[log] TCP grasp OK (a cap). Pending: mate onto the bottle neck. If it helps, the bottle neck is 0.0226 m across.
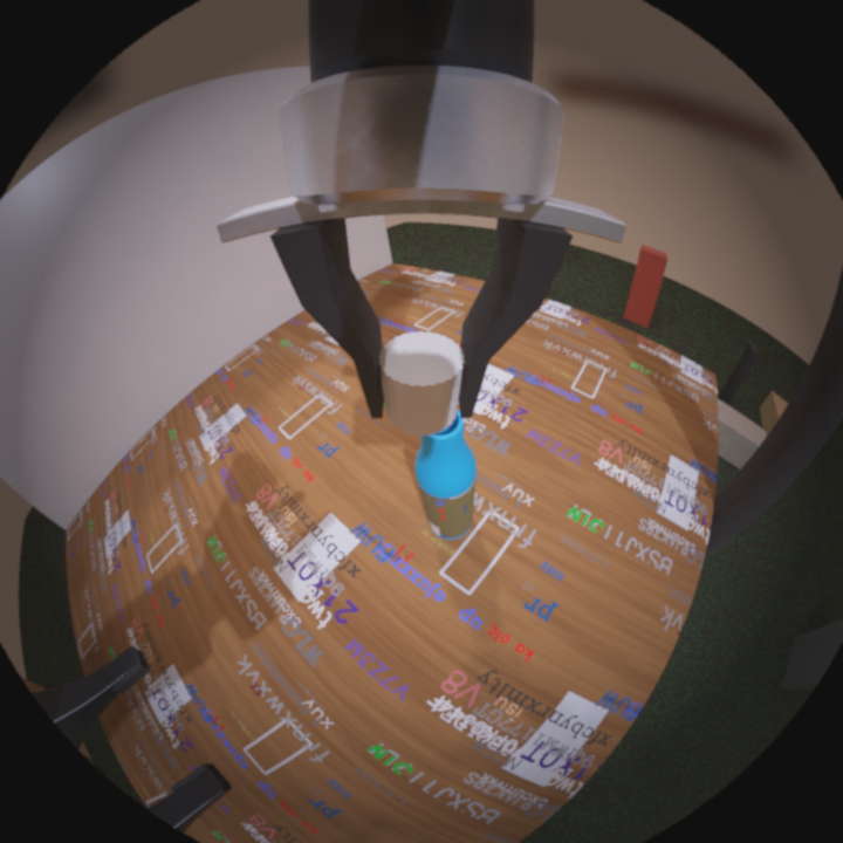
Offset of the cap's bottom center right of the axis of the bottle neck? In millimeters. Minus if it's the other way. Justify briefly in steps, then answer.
Bottom at (421, 406), bottle neck at (440, 420)
Gap along the axis ≈ 24.4 mm
Pushed straight on, it lands at (427, 442)
Its miss has a component of 15.7 px left
Scale that way ≈ 2.09 px/mm
Offset = 15.7 / 2.09 = 7.5 mm
Final answer: -7.5

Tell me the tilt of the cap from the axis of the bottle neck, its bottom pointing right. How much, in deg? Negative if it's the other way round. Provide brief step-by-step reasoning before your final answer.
Bottom at (421, 406)
20 mm back along its center line: (421, 369)
If it were straight, that would be at (414, 368)
The difference has a component of 6.5 px right
At about 2.82 px/mm, that's 6.5 / 2.82 = 2.3 mm
Its top leans asin(2.3 / 20) = 7° that way, so its bottom points left
Final answer: -7

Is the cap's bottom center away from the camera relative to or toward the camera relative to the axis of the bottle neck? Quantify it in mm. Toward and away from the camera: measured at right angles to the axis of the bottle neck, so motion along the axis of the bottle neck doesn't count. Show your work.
Bottom at (421, 406), bottle neck at (440, 420)
Gap along the axis ≈ 24.4 mm
Pushed straight on, it lands at (427, 442)
Its miss has a component of 19.7 px toward the camera
Scale that way ≈ 1.63 px/mm
Offset = 19.7 / 1.63 = 12.1 mm
Final answer: 12.1 mm toward
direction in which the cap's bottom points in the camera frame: [0.00, 0.61, 0.79]
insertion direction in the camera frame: [0.12, 0.65, 0.75]
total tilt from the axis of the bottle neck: 7 deg
